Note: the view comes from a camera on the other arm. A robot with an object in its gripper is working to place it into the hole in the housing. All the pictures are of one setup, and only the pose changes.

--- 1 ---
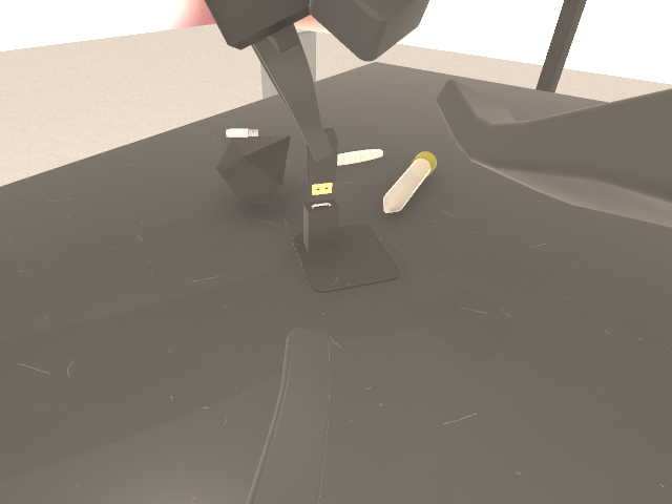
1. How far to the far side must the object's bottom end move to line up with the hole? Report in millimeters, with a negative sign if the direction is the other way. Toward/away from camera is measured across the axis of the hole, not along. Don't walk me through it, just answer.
0.0
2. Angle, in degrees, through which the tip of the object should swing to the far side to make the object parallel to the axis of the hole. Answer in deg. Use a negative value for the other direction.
0.0

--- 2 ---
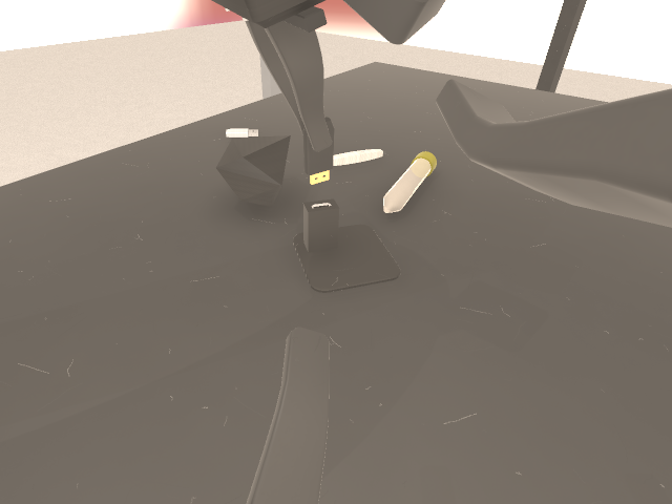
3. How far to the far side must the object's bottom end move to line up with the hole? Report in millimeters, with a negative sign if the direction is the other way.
-5.3
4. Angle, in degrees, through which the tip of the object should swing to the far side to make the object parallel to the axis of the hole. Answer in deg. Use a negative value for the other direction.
-7.7

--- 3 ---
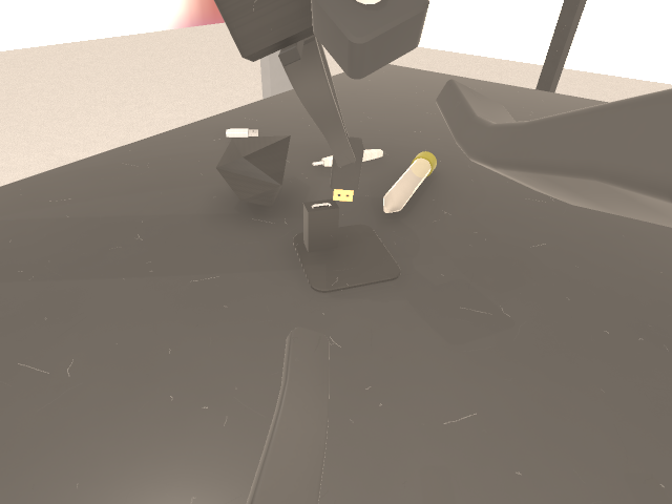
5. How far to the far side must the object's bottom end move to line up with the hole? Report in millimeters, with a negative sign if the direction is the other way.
-5.6
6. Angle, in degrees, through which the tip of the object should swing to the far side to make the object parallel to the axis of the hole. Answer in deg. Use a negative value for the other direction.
+9.2

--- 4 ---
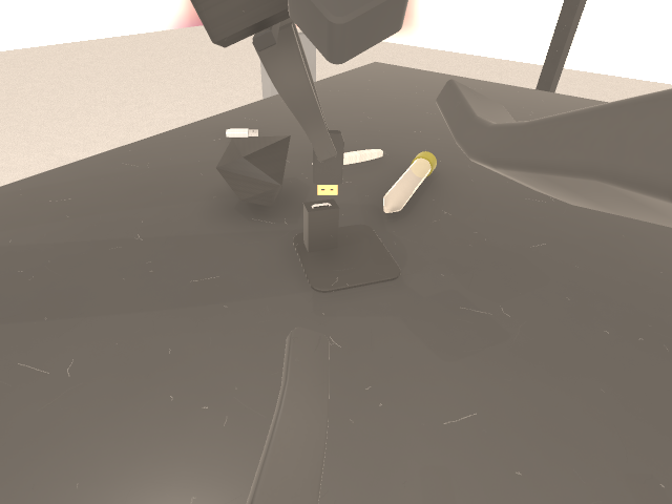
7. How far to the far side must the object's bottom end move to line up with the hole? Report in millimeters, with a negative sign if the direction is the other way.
-1.3
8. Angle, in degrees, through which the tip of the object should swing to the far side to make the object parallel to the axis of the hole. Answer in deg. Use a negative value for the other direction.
0.0

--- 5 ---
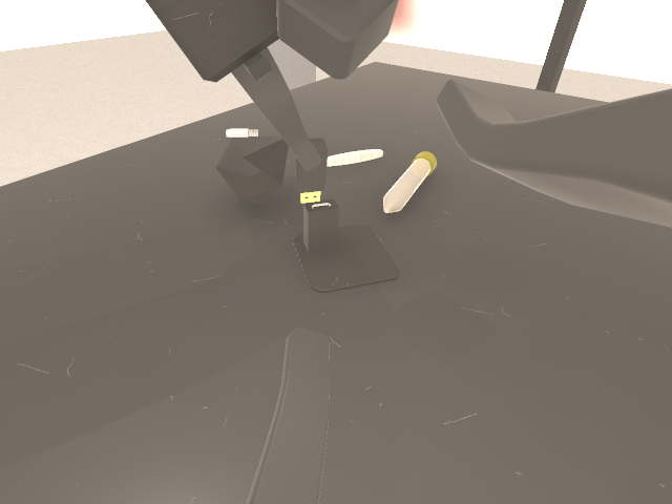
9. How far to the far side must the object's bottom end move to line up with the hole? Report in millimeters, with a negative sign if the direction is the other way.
+0.9
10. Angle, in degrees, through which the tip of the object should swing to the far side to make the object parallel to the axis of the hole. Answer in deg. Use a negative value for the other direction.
0.0

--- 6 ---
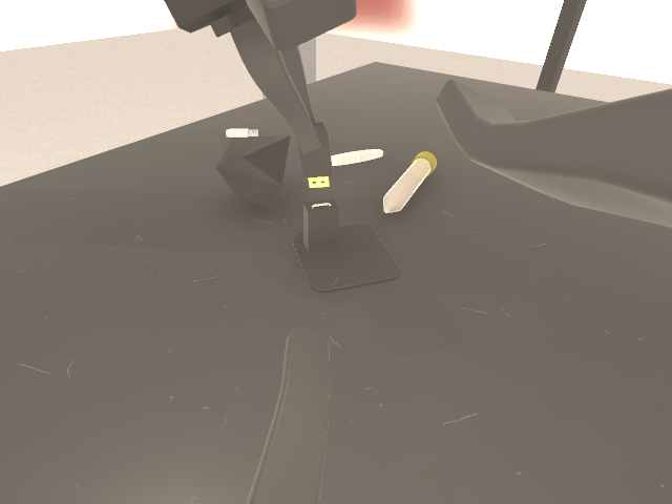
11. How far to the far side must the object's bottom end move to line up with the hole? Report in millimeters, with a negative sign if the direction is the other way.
-5.2
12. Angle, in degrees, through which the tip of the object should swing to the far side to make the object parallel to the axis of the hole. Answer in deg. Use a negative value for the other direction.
-2.1

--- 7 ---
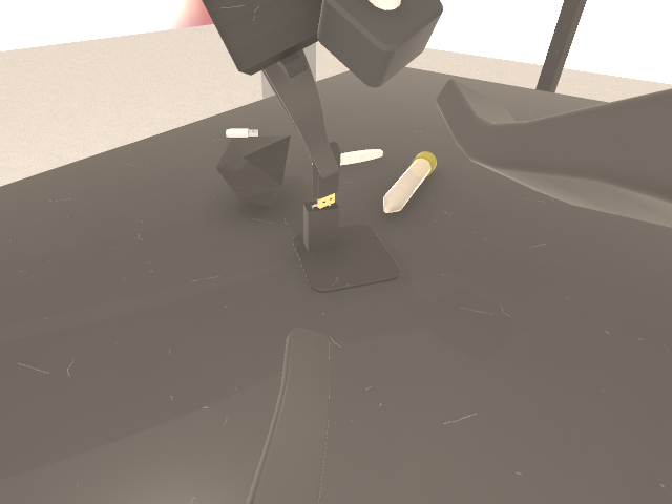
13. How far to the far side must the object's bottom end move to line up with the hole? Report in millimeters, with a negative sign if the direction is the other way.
-0.9
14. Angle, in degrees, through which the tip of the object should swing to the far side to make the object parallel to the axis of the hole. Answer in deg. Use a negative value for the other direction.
-2.1

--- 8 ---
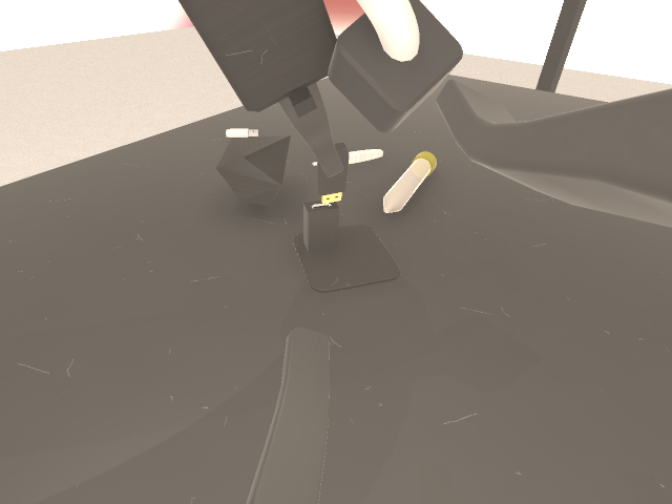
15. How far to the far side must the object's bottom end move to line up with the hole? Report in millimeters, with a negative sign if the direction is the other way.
-1.5
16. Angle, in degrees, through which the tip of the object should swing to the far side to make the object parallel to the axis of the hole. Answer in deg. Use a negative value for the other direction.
-11.2
